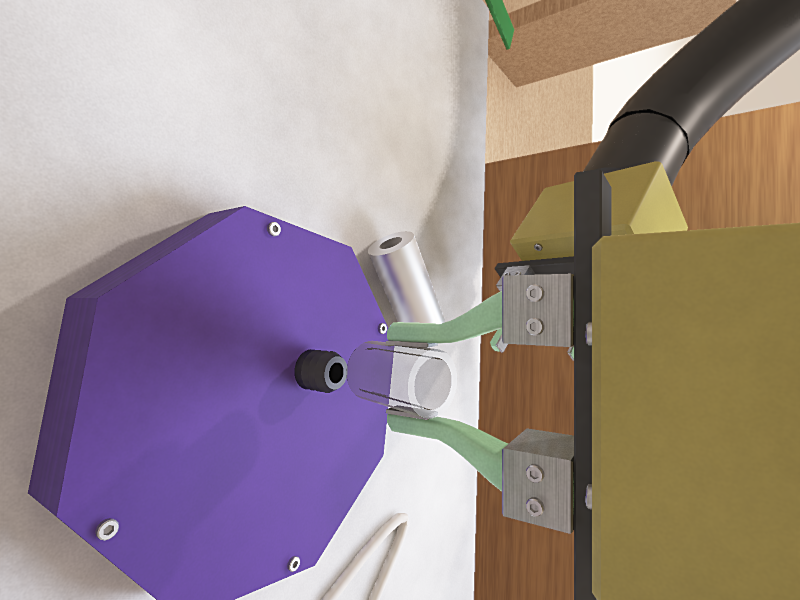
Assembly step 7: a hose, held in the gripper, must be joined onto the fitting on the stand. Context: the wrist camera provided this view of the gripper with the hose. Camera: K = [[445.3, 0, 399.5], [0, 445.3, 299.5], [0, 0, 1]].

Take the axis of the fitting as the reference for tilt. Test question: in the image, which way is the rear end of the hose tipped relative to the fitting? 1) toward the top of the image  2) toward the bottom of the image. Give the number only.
2
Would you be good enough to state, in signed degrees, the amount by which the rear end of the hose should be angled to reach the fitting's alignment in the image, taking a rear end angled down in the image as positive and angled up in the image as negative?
-3°
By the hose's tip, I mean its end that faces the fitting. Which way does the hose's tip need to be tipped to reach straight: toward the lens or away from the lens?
Toward the lens, by 13°.
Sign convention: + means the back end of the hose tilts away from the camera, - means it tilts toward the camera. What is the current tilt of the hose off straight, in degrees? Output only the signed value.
-13
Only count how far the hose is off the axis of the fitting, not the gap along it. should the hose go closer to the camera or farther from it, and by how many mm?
closer to the camera, 3 mm
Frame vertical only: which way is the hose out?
Toward the top
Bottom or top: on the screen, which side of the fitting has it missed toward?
top
